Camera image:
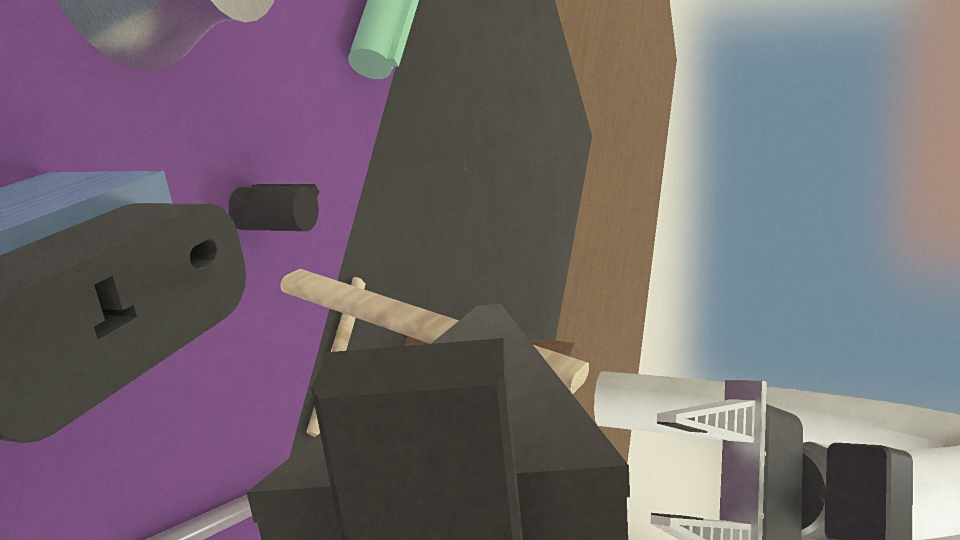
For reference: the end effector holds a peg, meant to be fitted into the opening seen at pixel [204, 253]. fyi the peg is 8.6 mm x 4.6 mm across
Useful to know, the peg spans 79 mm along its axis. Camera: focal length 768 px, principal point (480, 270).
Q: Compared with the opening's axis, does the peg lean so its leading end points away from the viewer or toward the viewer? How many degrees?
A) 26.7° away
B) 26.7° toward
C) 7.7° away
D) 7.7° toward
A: C
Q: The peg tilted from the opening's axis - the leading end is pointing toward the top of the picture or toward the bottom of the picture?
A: up
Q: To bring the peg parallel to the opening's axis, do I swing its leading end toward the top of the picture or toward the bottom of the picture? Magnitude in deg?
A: down, 12.2°
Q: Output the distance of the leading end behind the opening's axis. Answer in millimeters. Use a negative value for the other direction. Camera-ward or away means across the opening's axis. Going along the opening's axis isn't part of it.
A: 12
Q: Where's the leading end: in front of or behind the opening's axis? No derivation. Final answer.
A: behind
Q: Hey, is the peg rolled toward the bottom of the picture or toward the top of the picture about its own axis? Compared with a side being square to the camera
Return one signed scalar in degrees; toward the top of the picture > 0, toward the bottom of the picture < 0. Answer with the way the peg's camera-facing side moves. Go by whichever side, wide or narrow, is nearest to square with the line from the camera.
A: -33.4
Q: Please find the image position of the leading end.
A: (293, 280)
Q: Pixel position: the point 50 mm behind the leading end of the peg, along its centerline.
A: (460, 337)
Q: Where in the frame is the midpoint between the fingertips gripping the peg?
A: (492, 338)
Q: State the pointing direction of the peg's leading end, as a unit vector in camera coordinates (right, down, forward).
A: [-0.85, -0.24, 0.47]
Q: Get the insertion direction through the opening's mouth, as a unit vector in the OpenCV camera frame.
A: [-0.93, -0.03, 0.36]
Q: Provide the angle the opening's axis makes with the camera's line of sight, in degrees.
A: 49.2°
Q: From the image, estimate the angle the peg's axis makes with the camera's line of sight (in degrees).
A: 49.0°
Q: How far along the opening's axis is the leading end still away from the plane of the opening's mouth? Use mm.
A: 18 mm
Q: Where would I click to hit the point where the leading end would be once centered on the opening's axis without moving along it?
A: (264, 256)
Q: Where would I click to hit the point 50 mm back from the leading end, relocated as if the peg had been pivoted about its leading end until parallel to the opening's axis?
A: (480, 289)
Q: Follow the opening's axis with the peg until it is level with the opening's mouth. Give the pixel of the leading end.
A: (235, 278)
